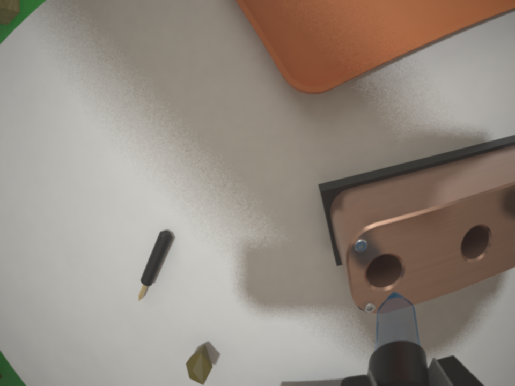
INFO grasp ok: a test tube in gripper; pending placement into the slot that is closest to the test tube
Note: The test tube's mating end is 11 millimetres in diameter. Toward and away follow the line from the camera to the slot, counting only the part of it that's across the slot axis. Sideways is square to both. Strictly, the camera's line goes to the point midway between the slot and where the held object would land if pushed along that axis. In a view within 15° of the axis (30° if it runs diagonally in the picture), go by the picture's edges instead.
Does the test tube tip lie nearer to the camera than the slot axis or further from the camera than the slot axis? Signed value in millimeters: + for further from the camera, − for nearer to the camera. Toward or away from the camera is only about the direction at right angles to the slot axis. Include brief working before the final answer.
Tip at (394, 295), slot at (385, 272)
Gap along the axis ≈ 8.8 mm
Pushed straight in, it lands at (387, 280)
Its miss has a component of 8.2 px further from the camera
Scale that way ≈ 2.43 px/mm
Offset = 8.2 / 2.43 = 3.4 mm
Answer: 3.4

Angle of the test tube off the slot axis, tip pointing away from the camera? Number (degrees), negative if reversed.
9

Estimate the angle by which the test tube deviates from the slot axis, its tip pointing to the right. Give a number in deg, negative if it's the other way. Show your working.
Tip at (394, 295)
30 mm back along its center line: (397, 365)
If it were straight, that would be at (427, 365)
The difference has a component of 26.8 px to the left
At about 4.53 px/mm, that's 26.8 / 4.53 = 5.9 mm
Its tail end leans asin(5.9 / 30) = 11° that way, so its tip points to the right
Answer: 11

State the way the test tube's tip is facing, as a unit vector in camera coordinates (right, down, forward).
[0.37, -0.21, 0.91]

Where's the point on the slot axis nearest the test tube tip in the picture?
(392, 286)

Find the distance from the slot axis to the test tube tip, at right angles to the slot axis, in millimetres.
3.4 mm
